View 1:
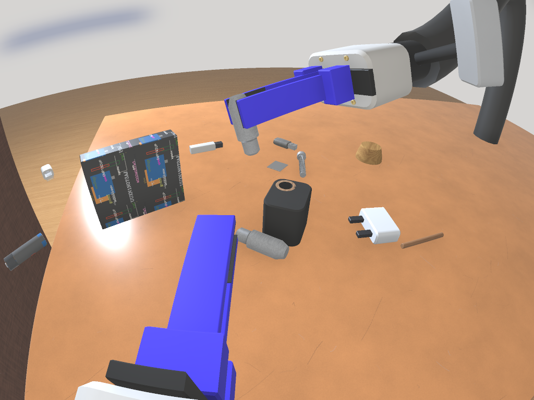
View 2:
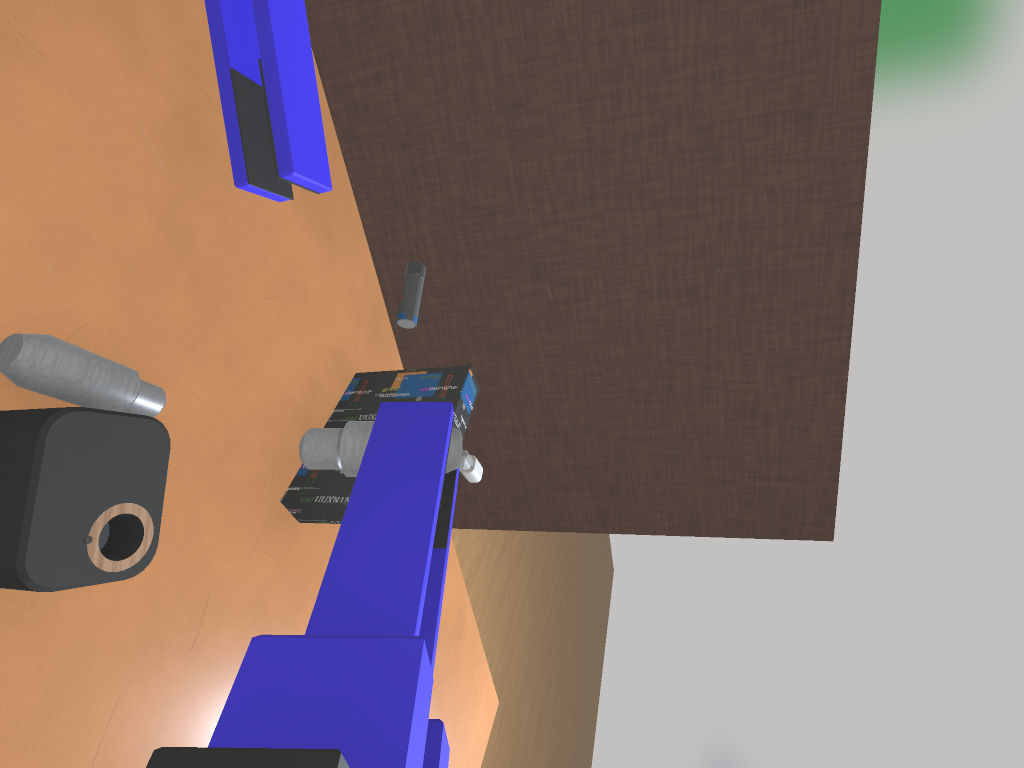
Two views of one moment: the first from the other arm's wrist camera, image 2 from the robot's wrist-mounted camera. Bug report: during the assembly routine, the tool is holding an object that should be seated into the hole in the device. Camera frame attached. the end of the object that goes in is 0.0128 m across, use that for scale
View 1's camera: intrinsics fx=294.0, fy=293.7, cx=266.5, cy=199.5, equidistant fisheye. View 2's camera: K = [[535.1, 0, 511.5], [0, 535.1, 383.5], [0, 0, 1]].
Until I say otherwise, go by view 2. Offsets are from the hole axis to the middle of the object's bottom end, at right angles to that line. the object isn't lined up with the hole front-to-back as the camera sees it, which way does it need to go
forward, toward the camera
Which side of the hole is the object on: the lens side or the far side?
the far side
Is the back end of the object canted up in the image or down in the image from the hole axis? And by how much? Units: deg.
0.5° up
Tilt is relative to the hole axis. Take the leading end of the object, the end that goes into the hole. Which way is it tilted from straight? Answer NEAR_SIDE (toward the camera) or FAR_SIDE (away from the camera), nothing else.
NEAR_SIDE
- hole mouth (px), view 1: (285, 185)
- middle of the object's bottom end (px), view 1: (252, 153)
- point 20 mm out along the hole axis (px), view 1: (287, 166)
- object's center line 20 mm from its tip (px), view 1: (246, 130)
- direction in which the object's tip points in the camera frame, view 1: [0.23, 0.84, 0.49]
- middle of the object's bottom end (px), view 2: (304, 448)
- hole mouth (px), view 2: (122, 536)
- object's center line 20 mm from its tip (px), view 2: (368, 448)
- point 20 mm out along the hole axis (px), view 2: (176, 539)
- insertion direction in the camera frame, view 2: [-0.95, 0.05, 0.30]
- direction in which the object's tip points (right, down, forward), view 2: [-1.00, 0.00, 0.02]
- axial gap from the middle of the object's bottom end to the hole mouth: 40 mm
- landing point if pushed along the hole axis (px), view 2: (203, 450)
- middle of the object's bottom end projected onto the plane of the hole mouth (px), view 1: (252, 194)
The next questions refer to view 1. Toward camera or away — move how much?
19 mm away from the camera.
